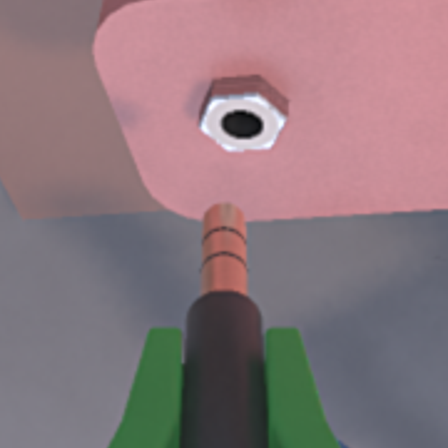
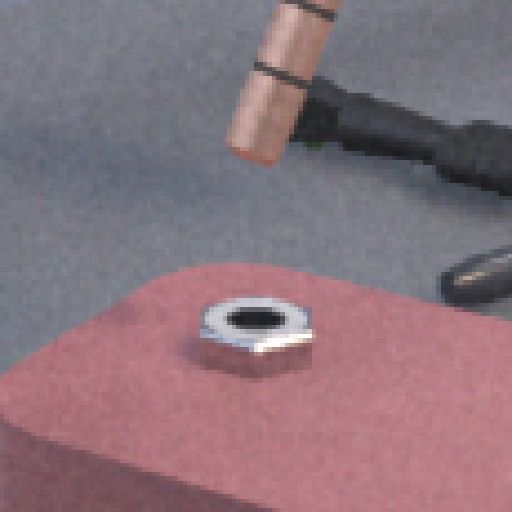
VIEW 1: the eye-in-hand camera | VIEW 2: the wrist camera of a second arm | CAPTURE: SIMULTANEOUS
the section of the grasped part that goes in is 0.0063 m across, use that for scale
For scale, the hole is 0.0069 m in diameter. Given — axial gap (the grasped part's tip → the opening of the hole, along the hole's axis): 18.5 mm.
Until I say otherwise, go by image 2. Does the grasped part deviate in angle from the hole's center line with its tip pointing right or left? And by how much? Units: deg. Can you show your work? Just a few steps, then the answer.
Tip at [248, 159]
10 mm back along its center line: [282, 71]
If it were straight, that would be at [249, 68]
The difference has a component of 33.6 px right
At about 9.49 px/mm, that's 33.6 / 9.49 = 3.5 mm
Its rear end leans asin(3.5 / 10) = 20° that way, so its tip points left
So: 20° left

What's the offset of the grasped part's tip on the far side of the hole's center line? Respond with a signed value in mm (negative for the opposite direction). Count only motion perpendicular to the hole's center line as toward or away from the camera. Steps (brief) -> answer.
Image 2: tip at [248, 159], hole at [256, 319]
Image 1: tip at [224, 219], hole at [242, 124]
Let g be the gap along the axis, d the offset away from image 2's camera, and s the offset to the right in image 2
s ≈ -1.1 mm
In image 2 it looks 17.1 mm out along the axis: 0.91 g + 0.41 d = 17.1
In image 1 it looks 14.0 mm out along the axis: 0.74 g - 0.47 d - 0.48 s = 14.0
Solving: g = 18.5 mm, d = 0.5 mm
So: +0.5

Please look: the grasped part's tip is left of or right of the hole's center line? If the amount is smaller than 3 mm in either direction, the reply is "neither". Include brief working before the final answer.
Tip at [248, 159], hole at [256, 319]
Gap along the axis ≈ 18.5 mm
Pushed straight in, it lands at [246, 317]
Its miss has a component of 9.7 px left
Scale that way ≈ 8.91 px/mm
Offset = 9.7 / 8.91 = 1.1 mm
So: neither

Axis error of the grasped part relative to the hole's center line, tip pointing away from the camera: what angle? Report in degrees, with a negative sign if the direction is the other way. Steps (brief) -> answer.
If it were straight, the grasped part would be seen about 71° from end-on
It's seen about 87° from end-on
Its rear end leans 87 - 71 = 16° away from the camera, so its tip points towards the camera
So: -16
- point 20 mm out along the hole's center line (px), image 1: [230, 226]
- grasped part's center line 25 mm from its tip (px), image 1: [224, 303]
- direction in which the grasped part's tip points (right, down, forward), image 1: [0.00, -0.51, 0.86]
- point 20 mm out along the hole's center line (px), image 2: [258, 148]
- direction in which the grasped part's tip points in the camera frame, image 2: [-0.36, 0.91, 0.20]
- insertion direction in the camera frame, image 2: [0.00, 0.88, 0.48]
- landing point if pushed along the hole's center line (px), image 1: [234, 125]

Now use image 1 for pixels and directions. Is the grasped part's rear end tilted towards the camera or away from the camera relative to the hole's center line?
towards

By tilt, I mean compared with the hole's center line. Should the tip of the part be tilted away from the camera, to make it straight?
No
